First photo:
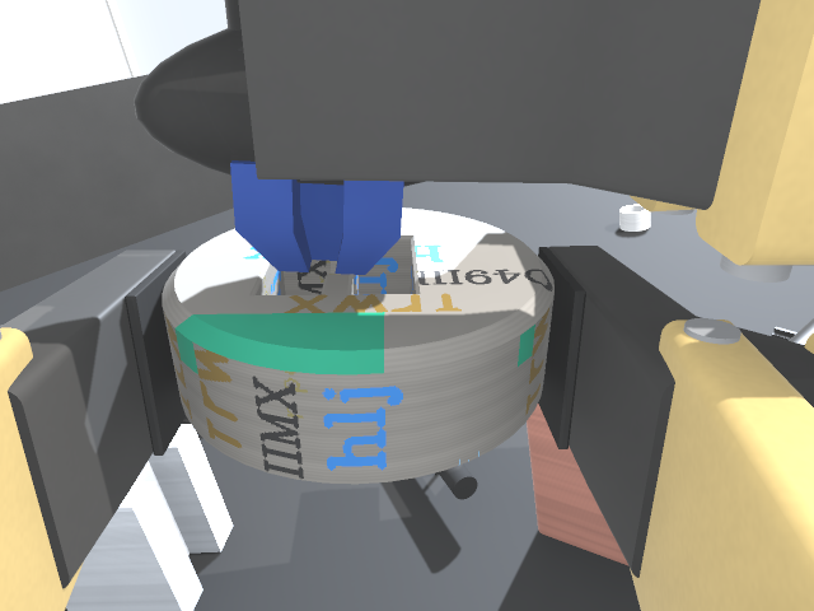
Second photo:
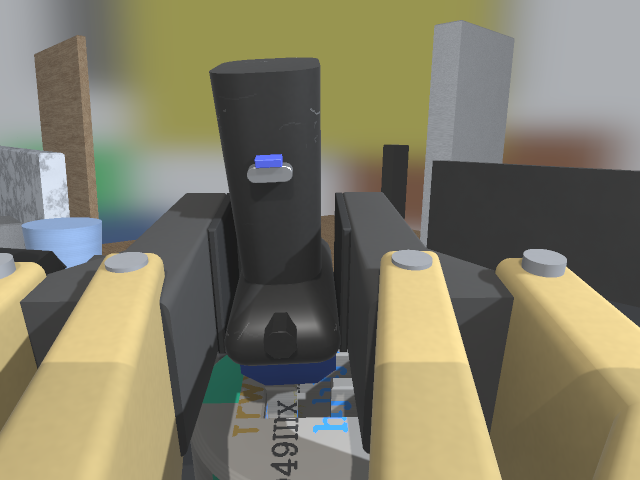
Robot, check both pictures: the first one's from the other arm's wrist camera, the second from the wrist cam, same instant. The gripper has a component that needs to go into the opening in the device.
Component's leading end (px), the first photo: (325, 255)
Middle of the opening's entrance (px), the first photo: (340, 262)
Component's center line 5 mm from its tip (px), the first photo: (325, 218)
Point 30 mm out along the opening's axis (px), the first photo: (328, 17)
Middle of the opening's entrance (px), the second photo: (313, 382)
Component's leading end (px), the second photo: (292, 367)
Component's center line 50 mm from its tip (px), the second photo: (272, 129)
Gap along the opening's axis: 3 mm
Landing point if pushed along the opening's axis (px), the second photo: (292, 378)
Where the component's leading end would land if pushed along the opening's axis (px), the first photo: (327, 275)
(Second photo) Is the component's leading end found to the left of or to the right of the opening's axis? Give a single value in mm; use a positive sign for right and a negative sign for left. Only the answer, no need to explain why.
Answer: -5
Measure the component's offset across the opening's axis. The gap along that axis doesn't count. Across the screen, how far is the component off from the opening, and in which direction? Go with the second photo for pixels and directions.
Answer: 5 mm to the left
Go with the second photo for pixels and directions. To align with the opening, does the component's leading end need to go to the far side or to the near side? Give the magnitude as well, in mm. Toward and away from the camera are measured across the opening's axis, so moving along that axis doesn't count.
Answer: Near side, 2 mm
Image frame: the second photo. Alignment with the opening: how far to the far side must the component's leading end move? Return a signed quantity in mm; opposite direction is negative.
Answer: -2
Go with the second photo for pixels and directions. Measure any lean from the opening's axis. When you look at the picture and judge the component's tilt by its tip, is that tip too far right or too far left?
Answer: The tip is too far right.
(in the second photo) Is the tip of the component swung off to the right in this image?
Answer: Yes.
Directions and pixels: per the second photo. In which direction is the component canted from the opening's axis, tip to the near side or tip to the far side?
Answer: Far side
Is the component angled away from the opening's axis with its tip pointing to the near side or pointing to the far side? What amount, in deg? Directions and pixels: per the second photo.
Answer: Far side, 3.6 deg
